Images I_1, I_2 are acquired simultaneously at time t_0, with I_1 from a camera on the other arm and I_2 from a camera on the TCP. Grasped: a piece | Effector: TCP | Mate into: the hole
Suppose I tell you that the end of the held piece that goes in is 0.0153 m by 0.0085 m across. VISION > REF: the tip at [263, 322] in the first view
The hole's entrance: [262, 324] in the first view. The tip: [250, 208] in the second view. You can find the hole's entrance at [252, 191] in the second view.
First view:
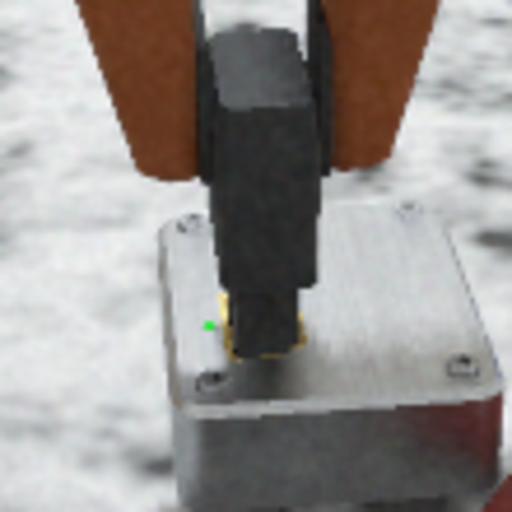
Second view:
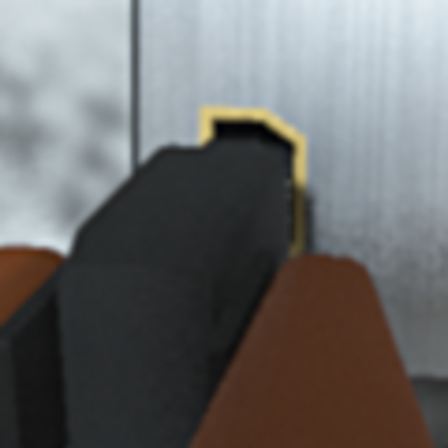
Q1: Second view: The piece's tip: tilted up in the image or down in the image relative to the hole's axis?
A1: up

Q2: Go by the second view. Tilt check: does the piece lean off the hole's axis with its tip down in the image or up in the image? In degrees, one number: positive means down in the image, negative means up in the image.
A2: -8

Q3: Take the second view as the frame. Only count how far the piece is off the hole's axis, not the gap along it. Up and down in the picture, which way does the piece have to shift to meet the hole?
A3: Up

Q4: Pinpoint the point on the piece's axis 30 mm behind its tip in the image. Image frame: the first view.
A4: [260, 133]

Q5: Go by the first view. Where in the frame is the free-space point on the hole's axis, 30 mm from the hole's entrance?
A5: [257, 121]

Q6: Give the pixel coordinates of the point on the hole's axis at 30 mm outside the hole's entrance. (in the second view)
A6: [178, 259]

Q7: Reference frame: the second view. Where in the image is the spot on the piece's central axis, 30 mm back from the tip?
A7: [175, 329]

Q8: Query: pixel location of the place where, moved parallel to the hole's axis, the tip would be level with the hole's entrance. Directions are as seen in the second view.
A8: [252, 206]

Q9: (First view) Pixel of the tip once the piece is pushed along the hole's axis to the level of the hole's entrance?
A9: [263, 329]
